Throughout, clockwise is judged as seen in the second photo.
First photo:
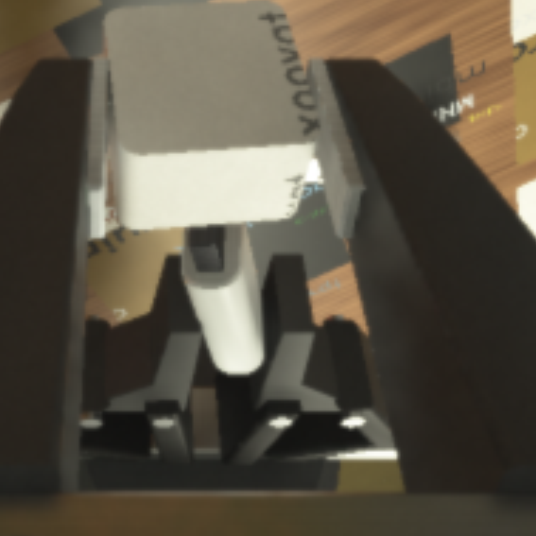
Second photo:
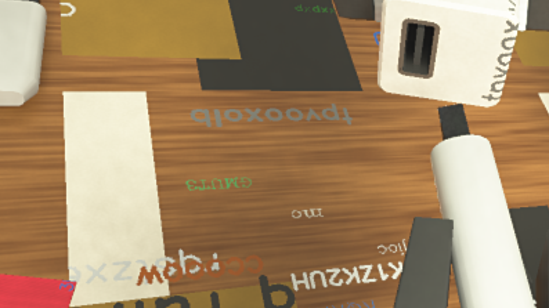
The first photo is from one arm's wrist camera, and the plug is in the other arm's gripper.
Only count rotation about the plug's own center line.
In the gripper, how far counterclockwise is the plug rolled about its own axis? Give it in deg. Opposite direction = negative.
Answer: +7.3
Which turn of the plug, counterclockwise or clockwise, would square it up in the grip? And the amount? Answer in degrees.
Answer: 7.3 degrees clockwise
